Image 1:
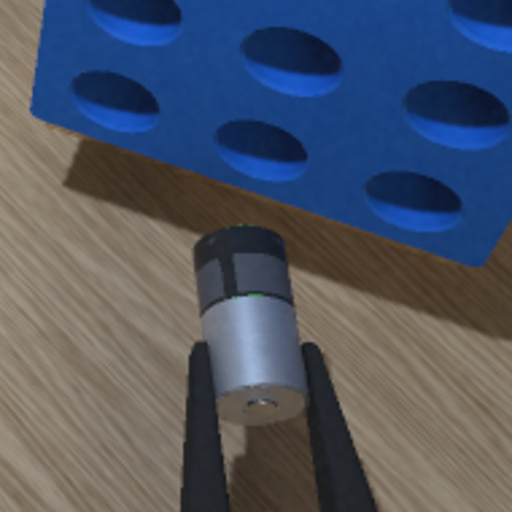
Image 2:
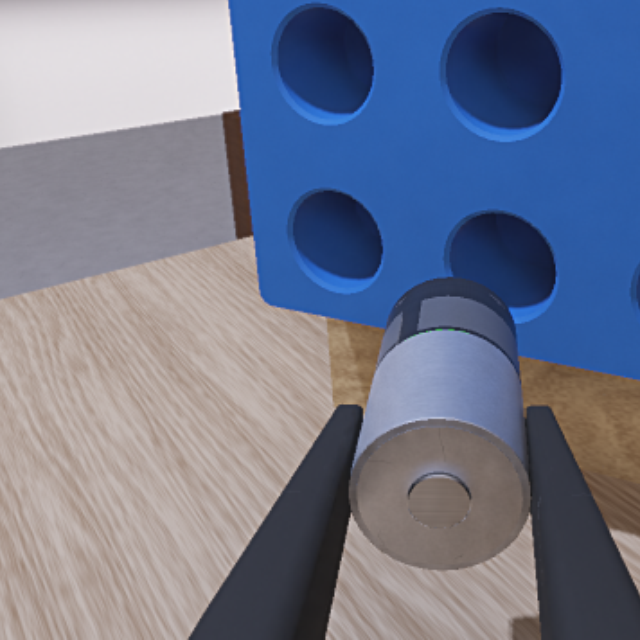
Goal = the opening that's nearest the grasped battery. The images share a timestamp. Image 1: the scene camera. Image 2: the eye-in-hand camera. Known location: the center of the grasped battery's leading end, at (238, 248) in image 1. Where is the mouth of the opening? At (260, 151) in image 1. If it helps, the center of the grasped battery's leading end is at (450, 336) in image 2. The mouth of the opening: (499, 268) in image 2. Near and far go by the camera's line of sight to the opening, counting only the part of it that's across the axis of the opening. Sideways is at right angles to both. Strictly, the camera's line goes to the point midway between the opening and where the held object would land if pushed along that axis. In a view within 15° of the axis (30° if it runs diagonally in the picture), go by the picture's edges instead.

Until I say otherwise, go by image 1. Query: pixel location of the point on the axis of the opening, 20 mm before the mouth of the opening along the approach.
(246, 193)
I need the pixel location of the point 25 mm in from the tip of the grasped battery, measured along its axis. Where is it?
(247, 310)
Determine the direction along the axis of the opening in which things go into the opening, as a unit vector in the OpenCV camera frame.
[0.38, -0.73, 0.57]
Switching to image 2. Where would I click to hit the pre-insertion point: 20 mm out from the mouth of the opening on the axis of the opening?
(474, 295)
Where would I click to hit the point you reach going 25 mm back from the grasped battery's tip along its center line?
(447, 390)
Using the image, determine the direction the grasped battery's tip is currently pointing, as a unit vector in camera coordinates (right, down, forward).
[0.03, -0.32, 0.95]
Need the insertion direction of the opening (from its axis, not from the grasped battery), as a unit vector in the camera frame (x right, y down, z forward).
[0.40, -0.32, 0.86]
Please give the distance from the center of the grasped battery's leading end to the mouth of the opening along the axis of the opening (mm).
43
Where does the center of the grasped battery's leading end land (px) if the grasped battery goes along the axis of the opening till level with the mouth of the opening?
(509, 270)
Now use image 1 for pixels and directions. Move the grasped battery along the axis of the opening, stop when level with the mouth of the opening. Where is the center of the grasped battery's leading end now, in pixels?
(268, 154)
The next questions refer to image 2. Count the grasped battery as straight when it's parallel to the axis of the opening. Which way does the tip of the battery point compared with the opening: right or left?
Left
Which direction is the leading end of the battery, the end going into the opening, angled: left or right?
left
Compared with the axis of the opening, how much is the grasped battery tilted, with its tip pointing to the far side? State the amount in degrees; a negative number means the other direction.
14.6
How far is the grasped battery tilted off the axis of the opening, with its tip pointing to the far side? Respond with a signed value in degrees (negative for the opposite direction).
14.6
